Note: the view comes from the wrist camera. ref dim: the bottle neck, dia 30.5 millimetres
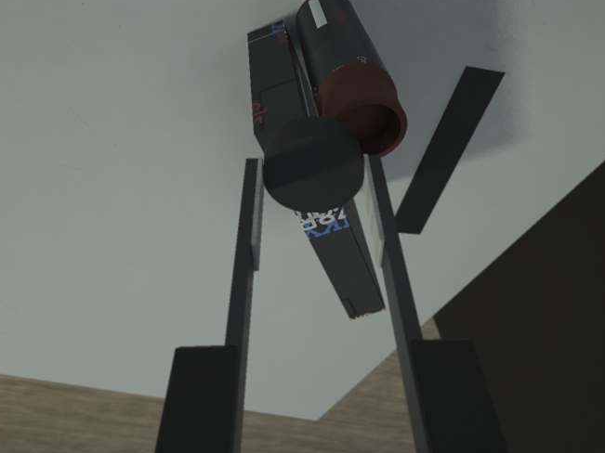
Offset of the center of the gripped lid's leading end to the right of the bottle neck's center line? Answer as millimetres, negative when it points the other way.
-22.4
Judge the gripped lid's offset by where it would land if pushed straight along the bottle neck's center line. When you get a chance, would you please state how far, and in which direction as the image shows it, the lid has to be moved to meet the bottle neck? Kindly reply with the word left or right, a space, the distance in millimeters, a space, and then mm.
right 22.4 mm
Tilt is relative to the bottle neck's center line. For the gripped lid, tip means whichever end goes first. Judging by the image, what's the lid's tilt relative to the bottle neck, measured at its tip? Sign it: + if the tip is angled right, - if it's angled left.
6°
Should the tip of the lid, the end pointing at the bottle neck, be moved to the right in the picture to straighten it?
No
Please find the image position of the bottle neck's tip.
(368, 131)
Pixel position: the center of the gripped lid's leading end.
(312, 155)
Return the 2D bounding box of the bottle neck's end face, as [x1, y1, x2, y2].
[330, 98, 406, 161]
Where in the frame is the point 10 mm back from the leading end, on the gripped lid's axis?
(313, 173)
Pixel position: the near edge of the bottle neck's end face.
(360, 100)
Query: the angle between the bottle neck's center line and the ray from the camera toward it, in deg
39
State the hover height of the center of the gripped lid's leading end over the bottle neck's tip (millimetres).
8.5
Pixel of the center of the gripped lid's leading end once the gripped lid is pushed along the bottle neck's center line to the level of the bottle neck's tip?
(309, 141)
